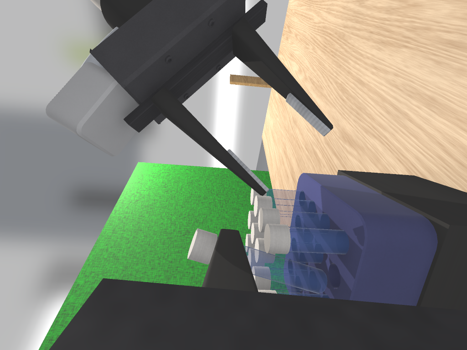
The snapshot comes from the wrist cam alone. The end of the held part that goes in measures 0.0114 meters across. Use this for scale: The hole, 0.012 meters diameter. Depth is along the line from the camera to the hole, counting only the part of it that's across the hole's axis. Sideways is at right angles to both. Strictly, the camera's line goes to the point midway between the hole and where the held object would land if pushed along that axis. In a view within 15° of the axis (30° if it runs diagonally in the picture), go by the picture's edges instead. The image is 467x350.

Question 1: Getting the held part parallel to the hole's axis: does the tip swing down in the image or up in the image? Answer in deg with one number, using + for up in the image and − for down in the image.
+12
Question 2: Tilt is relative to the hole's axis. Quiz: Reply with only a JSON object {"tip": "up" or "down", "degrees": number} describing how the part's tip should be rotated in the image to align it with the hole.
{"tip": "up", "degrees": 12}
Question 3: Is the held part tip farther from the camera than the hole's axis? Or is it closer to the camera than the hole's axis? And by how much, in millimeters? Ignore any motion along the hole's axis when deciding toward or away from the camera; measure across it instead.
Closer, 1 mm
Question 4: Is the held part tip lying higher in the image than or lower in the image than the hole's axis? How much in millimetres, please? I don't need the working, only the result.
Lower, 3 mm
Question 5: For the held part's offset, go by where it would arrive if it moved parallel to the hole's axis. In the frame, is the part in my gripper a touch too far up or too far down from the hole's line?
down
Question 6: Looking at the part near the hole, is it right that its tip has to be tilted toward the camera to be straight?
Yes
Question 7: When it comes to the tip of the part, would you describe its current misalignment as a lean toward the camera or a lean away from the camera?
Away
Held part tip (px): (320, 281)
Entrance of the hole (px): (334, 275)
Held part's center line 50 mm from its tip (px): (228, 253)
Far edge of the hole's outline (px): (328, 275)
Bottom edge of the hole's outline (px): (335, 288)
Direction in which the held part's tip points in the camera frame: [0.93, 0.34, 0.17]
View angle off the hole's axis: 63°
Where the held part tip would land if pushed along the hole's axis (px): (336, 282)
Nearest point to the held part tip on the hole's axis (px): (319, 275)
